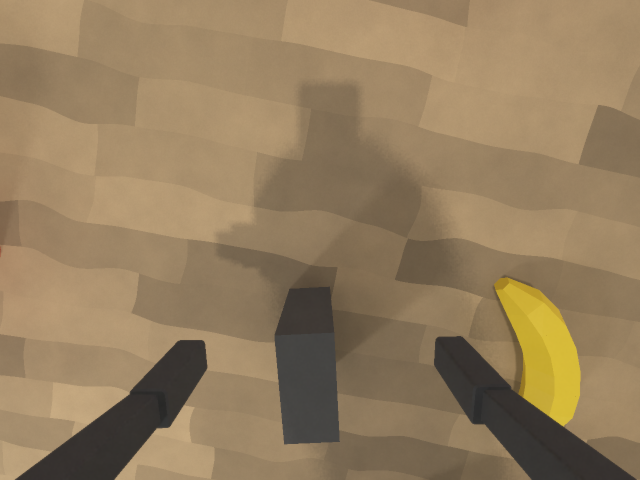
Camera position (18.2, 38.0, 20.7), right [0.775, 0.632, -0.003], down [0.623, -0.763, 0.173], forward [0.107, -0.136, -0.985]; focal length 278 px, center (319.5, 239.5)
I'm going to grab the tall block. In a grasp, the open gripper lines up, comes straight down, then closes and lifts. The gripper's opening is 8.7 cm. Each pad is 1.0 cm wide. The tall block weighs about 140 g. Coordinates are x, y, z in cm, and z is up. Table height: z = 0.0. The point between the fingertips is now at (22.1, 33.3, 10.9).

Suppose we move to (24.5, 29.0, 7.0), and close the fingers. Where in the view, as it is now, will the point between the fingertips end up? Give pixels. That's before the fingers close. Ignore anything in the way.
(305, 391)

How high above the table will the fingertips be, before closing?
7.0 cm

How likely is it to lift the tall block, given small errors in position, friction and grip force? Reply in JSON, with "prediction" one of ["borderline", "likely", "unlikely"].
{"prediction": "borderline"}

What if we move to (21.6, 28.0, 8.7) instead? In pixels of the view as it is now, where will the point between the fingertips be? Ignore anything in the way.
(243, 397)
